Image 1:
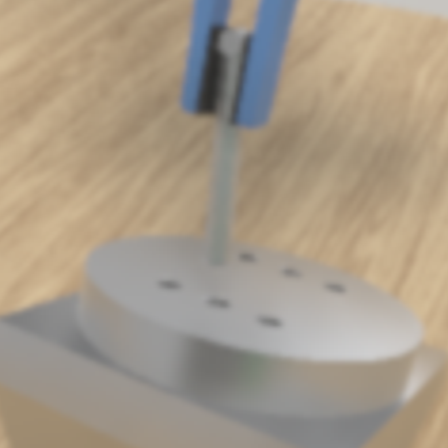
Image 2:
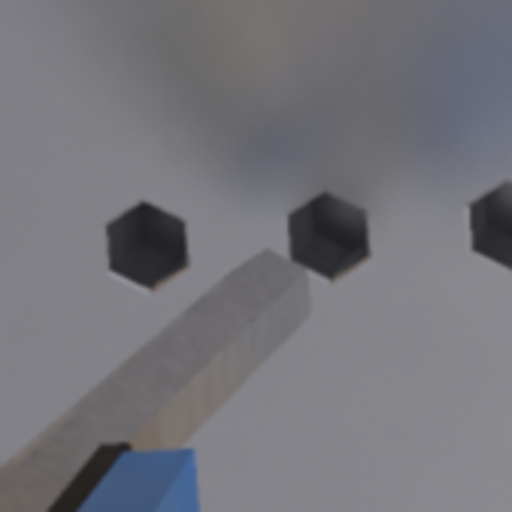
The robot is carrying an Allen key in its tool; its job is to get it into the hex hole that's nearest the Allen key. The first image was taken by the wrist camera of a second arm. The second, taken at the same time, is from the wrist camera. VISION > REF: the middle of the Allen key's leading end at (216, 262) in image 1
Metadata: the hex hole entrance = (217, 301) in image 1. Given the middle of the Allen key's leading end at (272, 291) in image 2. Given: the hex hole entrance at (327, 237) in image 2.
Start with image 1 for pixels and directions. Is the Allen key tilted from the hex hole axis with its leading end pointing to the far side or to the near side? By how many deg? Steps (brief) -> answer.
If it were straight, the Allen key would be seen about 74° from end-on
It's seen about 76° from end-on
Its rear end leans 76 - 74 = 2° to the far side, so its leading end points to the near side
Final answer: Near side, 2°
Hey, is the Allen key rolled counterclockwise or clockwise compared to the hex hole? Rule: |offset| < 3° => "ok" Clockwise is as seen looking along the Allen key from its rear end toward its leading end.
ok
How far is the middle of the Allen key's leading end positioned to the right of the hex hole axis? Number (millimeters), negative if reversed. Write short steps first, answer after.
Leading end at (216, 262), hex hole at (217, 301)
Gap along the axis ≈ 10.3 mm
Pushed straight in, it lands at (208, 300)
Its miss has a component of 9.1 px left
Scale that way ≈ 3.87 px/mm
Offset = 9.1 / 3.87 = 2.4 mm
Final answer: -2.4
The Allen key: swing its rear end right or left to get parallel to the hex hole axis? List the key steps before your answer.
Leading end at (216, 262)
50 mm back along its center line: (235, 65)
If it were straight, that would be at (256, 69)
The difference has a component of 21.9 px left
At about 4.12 px/mm, that's 21.9 / 4.12 = 5.3 mm
Its rear end leans asin(5.3 / 50) = 6° that way, so its leading end points right
Final answer: Right
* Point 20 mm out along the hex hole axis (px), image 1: (233, 228)
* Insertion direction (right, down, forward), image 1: [-0.20, 0.92, 0.34]
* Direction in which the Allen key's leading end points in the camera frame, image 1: [-0.09, 0.94, 0.32]
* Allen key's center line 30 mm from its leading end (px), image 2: (104, 446)
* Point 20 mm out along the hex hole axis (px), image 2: (265, 312)
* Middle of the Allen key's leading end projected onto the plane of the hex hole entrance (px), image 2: (304, 253)
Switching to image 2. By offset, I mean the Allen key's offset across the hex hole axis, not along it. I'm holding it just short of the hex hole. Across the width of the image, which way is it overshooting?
To the left.
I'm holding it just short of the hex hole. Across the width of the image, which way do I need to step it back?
To the right.
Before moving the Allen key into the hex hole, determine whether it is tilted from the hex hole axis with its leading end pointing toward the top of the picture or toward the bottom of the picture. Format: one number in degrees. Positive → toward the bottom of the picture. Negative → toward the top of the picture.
-2
